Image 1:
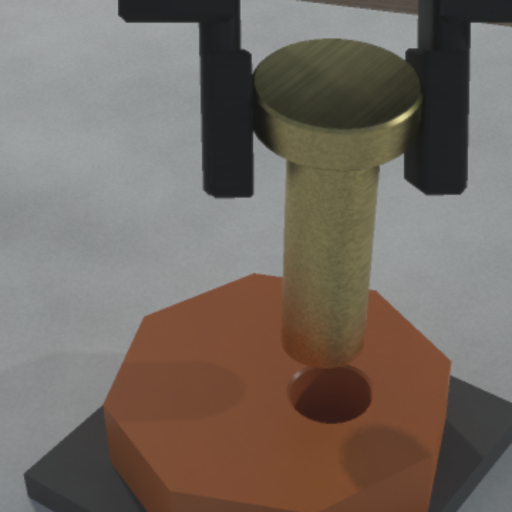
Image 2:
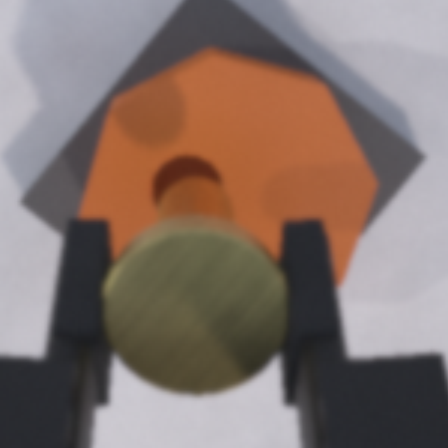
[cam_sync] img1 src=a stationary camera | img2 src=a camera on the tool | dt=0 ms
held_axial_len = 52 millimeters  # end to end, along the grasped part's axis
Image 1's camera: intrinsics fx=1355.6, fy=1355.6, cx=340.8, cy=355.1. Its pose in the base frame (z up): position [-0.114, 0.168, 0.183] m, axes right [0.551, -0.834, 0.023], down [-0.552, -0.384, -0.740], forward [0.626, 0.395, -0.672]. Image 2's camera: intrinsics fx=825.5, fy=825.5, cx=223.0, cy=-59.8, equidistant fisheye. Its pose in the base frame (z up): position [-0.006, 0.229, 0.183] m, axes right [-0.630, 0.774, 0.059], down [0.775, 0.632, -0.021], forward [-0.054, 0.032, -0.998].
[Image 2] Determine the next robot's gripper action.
Shift the grasped part 1.4 mm to the left and 1.8 mm nearer to the camera. Then slide it straight in.
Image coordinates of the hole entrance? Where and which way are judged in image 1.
(330, 392)
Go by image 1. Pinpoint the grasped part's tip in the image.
(322, 344)
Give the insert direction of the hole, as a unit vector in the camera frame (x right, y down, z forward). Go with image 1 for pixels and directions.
[-0.02, 0.74, 0.67]
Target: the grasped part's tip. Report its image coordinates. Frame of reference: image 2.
(196, 211)
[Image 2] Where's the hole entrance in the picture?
(187, 189)
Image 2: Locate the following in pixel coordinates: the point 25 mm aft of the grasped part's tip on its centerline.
(196, 253)
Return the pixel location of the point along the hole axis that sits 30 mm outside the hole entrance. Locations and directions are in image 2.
(190, 238)
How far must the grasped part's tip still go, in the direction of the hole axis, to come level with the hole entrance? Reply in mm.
9.7 mm
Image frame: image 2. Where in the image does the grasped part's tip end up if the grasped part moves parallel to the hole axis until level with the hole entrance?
(194, 197)
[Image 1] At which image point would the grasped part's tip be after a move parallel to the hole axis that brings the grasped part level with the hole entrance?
(321, 385)
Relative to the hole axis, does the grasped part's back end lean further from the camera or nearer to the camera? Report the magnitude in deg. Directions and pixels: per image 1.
1° nearer
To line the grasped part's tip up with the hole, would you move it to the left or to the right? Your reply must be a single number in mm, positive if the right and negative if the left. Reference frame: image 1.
1.6
